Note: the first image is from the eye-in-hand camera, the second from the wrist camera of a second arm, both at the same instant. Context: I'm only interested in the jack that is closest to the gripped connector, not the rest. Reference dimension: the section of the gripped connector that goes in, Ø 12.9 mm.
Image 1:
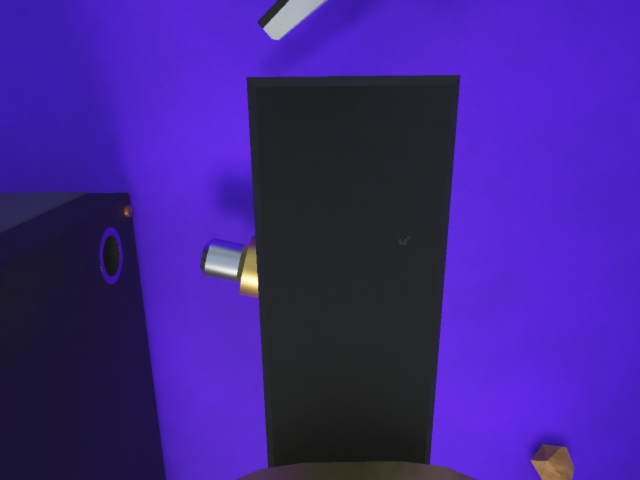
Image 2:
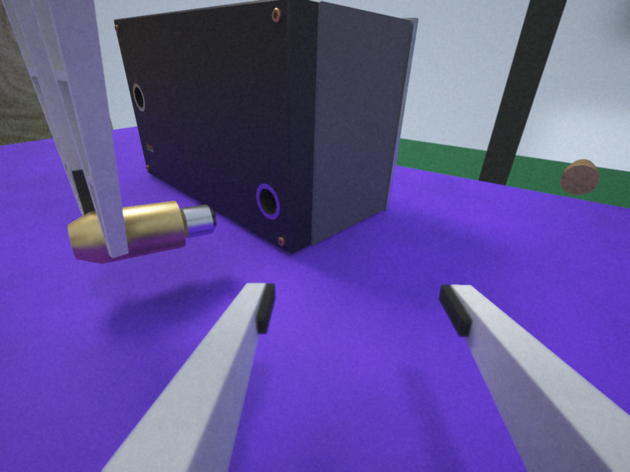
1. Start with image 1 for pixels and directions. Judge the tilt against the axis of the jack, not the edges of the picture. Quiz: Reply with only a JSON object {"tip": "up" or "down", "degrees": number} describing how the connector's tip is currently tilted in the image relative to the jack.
{"tip": "up", "degrees": 13}
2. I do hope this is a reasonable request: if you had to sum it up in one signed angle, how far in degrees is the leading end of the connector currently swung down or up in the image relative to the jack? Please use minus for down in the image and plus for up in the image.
+13°
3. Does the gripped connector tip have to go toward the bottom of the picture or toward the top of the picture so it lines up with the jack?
up
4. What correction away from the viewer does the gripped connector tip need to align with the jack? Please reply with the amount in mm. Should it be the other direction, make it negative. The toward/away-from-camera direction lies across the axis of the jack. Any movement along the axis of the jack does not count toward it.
-0.1
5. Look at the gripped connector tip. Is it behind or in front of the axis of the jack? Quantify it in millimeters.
0.1 mm behind
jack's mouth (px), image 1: (111, 255)
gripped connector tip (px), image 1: (204, 256)
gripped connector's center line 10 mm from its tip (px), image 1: (234, 262)
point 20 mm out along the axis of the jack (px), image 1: (174, 254)
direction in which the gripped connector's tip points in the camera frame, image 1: [-0.98, -0.21, -0.06]
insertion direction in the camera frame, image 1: [-1.00, 0.02, -0.04]
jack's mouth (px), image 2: (267, 201)
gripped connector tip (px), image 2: (213, 218)
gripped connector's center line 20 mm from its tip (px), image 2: (163, 226)
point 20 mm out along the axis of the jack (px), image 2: (232, 213)
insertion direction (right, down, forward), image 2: [0.69, -0.32, 0.65]
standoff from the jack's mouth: 29.4 mm
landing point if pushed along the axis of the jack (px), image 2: (266, 201)
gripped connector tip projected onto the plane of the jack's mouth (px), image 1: (111, 258)
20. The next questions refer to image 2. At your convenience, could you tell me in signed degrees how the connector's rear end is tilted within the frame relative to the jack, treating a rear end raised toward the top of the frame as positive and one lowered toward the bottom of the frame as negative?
+9°
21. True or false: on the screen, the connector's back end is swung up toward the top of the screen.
True
